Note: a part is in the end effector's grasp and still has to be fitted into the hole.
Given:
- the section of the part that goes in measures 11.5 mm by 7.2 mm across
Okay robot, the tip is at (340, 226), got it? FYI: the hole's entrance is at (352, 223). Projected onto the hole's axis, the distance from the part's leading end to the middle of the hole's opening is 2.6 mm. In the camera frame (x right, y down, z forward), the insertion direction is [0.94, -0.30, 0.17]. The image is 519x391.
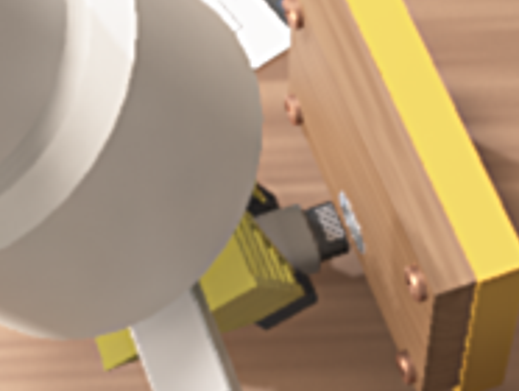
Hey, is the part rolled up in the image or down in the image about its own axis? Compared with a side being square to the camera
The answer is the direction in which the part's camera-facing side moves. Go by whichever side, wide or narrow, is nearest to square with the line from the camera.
Up
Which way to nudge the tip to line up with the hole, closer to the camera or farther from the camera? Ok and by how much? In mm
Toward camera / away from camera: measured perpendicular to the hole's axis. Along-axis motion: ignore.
Unclear from this view: somewhere between 10 mm closer and 4 mm farther. I'd look again from closer, or from another side.
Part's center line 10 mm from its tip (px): (295, 242)
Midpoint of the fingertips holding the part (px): (270, 261)
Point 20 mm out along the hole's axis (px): (261, 254)
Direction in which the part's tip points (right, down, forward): [0.94, -0.30, 0.17]
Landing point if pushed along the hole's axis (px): (351, 222)
